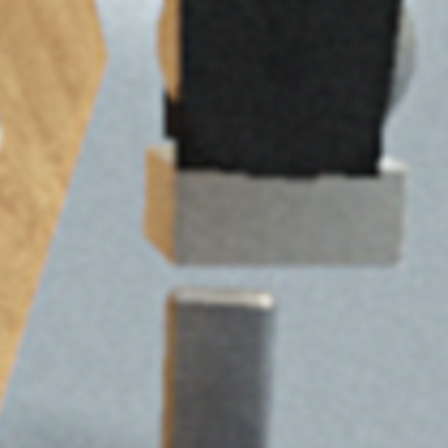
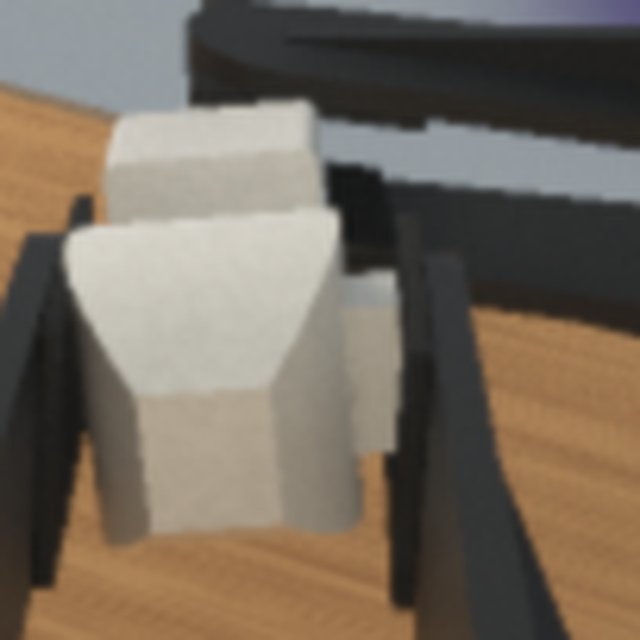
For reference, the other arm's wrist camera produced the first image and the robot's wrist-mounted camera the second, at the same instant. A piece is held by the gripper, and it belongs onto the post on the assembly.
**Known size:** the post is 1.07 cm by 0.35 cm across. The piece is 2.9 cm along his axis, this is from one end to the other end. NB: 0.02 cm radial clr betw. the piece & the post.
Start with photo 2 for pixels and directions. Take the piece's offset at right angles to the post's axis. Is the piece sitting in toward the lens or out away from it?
in
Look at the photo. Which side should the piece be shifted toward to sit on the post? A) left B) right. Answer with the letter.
A
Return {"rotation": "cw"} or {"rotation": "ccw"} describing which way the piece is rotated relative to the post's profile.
{"rotation": "ccw"}
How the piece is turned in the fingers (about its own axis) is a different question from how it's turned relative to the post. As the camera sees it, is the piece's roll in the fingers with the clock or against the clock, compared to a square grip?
against the clock
